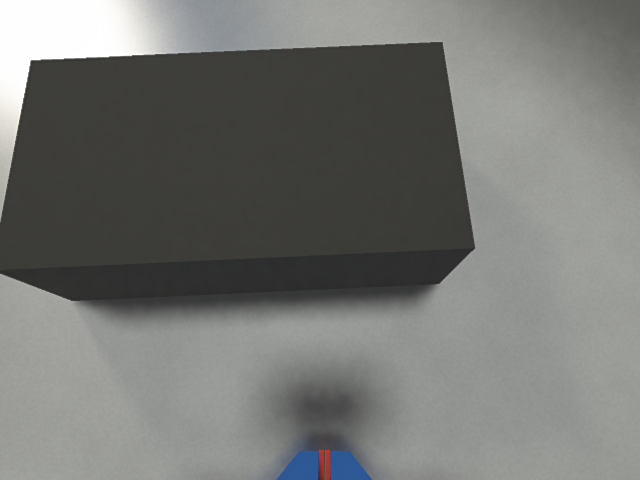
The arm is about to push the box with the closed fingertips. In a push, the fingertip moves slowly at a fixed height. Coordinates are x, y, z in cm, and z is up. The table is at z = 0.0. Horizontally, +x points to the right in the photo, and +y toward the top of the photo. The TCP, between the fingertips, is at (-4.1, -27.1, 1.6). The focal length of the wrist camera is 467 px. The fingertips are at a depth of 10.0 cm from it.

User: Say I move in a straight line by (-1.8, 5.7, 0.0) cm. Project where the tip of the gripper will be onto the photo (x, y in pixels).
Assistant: (251, 213)

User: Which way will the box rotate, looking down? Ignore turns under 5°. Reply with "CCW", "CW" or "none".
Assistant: none
